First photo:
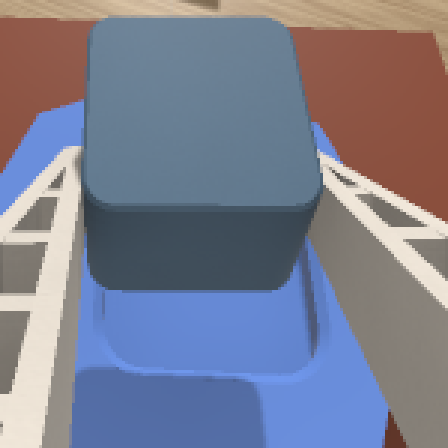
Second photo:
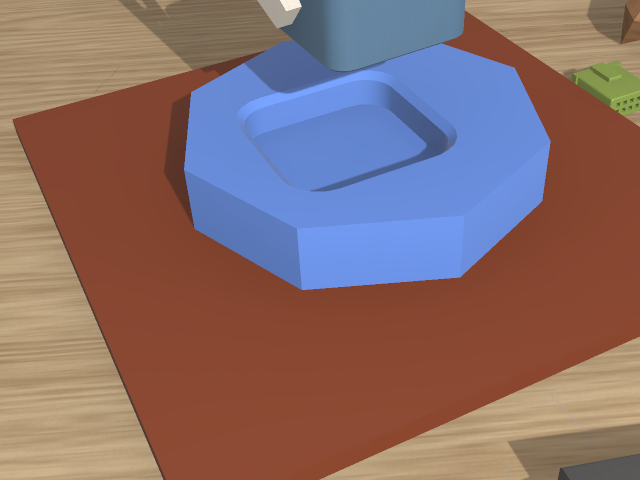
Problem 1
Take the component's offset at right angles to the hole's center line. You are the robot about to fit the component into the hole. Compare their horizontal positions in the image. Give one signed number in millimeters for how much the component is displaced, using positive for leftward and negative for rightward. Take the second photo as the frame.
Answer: -5.9 mm

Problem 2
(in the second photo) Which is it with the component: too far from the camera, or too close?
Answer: Too far from the camera, 2.6 mm.

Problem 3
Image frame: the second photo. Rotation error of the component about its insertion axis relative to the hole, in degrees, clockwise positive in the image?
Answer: -2
